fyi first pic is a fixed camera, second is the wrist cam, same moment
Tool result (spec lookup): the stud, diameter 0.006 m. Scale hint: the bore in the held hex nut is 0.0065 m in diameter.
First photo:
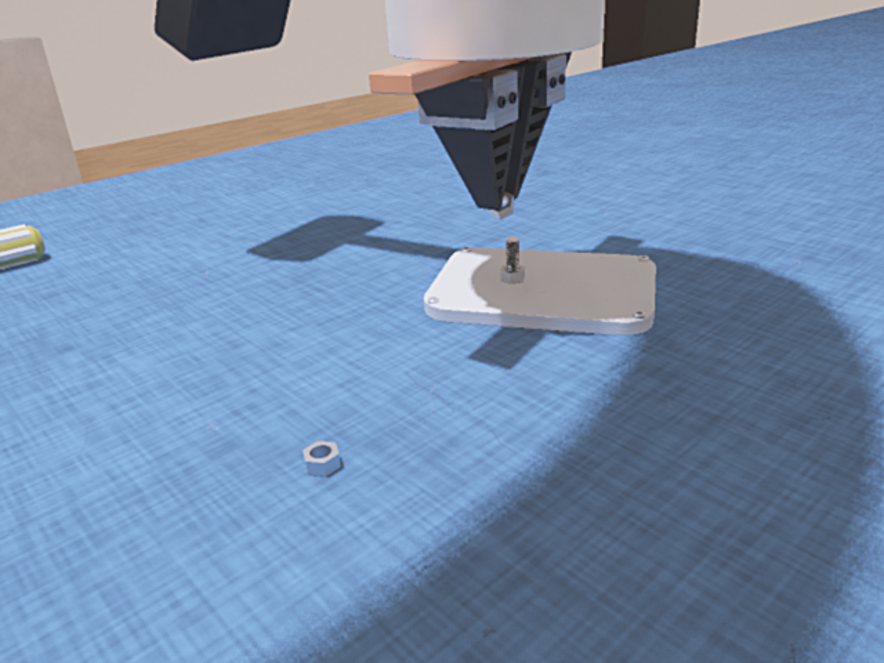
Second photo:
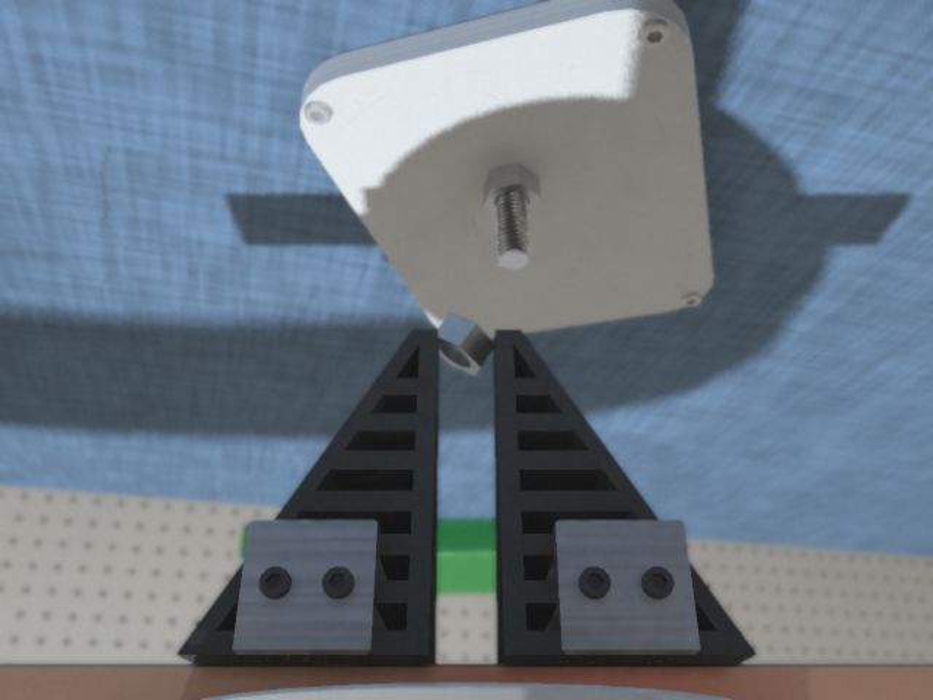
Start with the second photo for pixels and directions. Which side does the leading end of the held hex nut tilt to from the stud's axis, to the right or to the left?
Right
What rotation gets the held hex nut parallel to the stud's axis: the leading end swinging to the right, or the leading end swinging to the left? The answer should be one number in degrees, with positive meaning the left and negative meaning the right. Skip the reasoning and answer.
33
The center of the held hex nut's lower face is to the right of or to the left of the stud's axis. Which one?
Left
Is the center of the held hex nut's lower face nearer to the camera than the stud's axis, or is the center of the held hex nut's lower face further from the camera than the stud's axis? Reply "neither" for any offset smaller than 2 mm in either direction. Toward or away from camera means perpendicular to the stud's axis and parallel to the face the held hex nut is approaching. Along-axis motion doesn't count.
neither
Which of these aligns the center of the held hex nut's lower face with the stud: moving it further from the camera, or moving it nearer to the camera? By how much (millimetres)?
0.6 mm further
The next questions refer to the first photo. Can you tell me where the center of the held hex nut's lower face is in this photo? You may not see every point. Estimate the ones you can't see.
(502, 209)
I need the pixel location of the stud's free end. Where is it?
(512, 238)
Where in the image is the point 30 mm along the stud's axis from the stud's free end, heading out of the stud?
(511, 167)
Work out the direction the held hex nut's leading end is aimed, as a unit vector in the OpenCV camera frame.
[0.27, 0.50, 0.82]
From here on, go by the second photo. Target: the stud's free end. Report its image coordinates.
(513, 260)
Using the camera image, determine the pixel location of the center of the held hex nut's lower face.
(470, 332)
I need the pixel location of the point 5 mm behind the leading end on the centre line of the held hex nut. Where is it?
(454, 355)
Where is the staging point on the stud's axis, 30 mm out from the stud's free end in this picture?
(518, 413)
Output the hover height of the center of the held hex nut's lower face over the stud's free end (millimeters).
15.0
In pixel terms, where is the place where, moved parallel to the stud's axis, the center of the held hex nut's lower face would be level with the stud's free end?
(470, 260)
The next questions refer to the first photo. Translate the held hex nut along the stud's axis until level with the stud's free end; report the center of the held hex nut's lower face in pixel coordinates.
(502, 244)
